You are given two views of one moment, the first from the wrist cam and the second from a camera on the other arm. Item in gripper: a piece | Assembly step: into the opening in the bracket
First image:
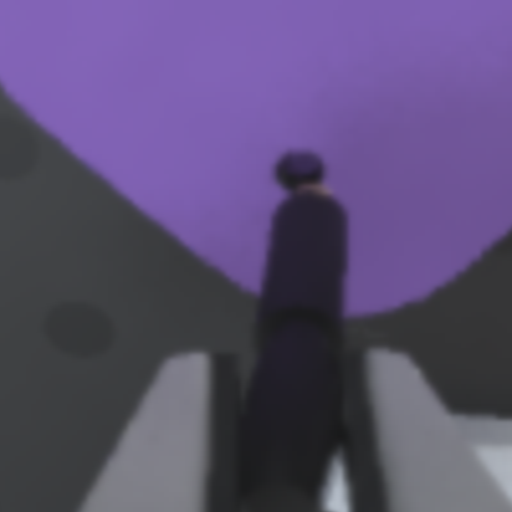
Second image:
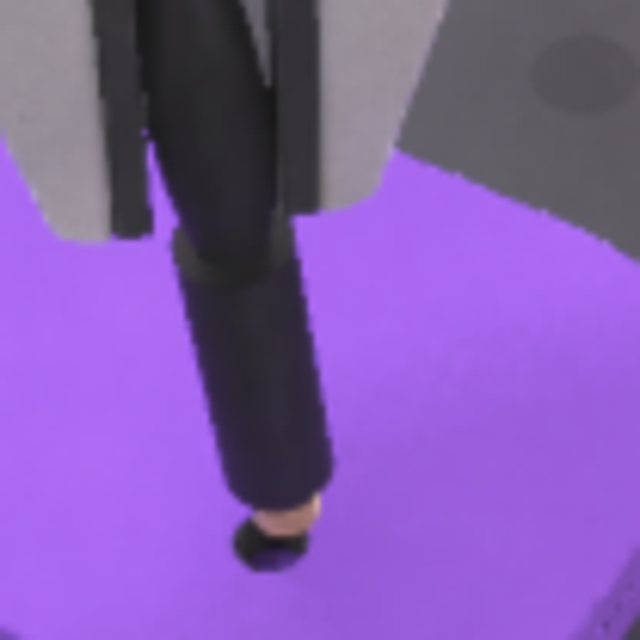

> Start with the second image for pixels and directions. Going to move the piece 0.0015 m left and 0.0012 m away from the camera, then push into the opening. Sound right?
No. Tilt the piece's back end 3 degrees right, pivoting on its tip. Then make that move, and guide it straight in.
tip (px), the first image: [312, 201]
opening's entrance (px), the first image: [299, 172]
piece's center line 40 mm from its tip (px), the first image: [288, 429]
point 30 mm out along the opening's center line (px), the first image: [300, 317]
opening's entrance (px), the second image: [270, 541]
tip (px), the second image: [287, 510]
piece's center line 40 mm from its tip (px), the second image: [201, 86]
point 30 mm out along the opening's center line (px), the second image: [234, 247]
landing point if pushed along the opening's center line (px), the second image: [291, 551]
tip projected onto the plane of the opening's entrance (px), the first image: [311, 182]
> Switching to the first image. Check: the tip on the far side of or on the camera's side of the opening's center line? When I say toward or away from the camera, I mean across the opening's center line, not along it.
far side
